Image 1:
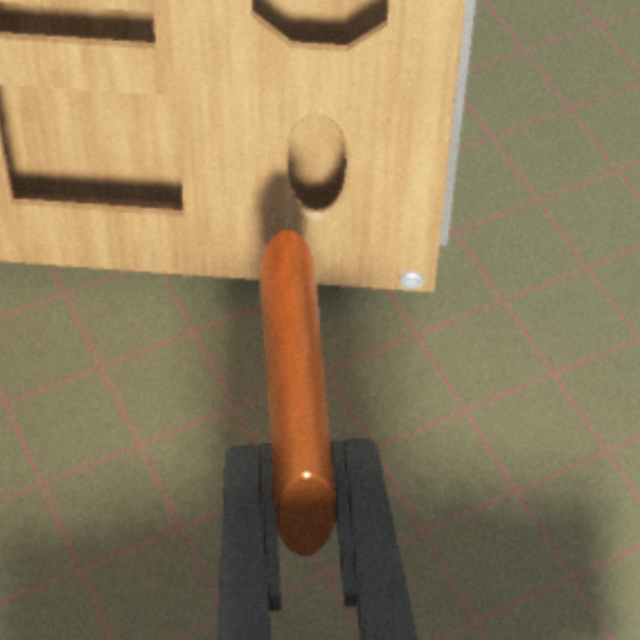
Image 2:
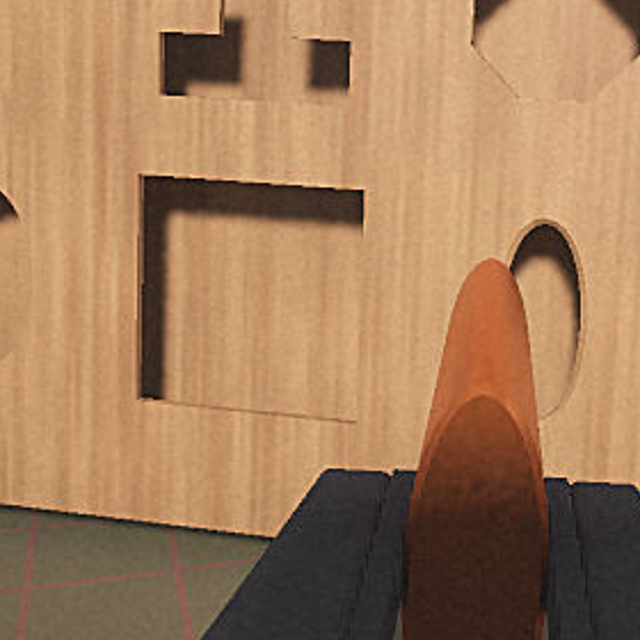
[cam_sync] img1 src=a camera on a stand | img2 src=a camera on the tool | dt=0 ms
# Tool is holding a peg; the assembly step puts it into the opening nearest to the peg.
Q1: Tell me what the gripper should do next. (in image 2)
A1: Tilt the peg's rear end 9 deg left, pivoting on its tip. Shift the peg 3.7 mm right. Then push it straight in.
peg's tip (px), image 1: x=287, y=275
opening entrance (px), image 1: x=316, y=168
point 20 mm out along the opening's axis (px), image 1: x=308, y=239
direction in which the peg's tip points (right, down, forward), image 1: [-0.07, -0.79, 0.61]
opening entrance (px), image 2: x=539, y=324
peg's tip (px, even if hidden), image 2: x=486, y=372
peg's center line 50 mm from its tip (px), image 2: x=477, y=537
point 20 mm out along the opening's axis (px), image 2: x=523, y=355
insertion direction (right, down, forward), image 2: [0.15, -0.11, 0.98]
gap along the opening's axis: 29.8 mm
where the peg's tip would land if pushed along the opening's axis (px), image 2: x=516, y=323
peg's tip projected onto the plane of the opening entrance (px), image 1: x=299, y=167
